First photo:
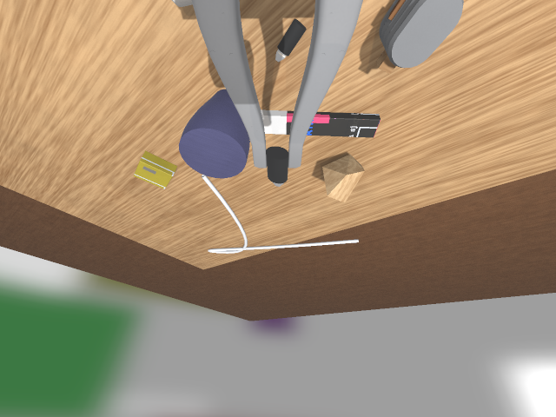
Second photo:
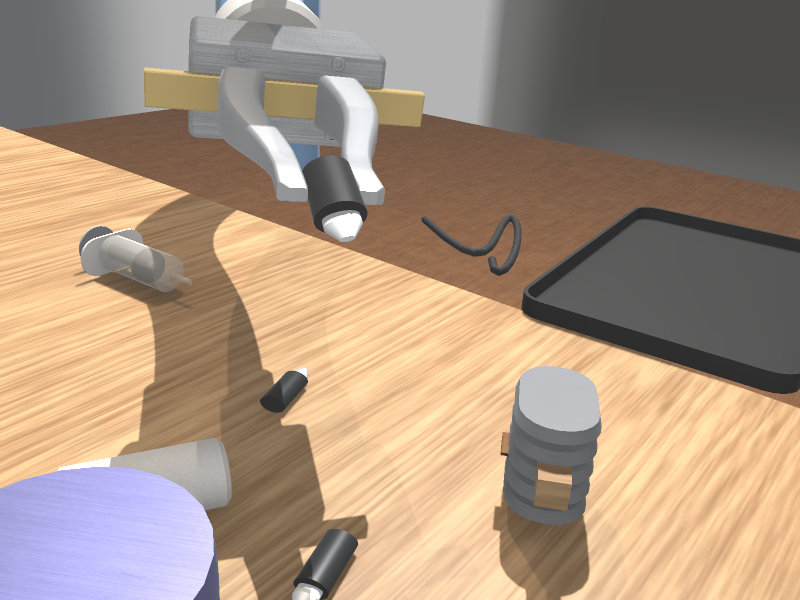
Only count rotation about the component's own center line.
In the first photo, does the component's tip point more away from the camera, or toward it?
away

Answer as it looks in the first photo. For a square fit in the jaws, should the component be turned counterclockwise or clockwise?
counterclockwise

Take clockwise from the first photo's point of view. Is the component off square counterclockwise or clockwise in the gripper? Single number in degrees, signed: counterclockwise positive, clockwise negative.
-16
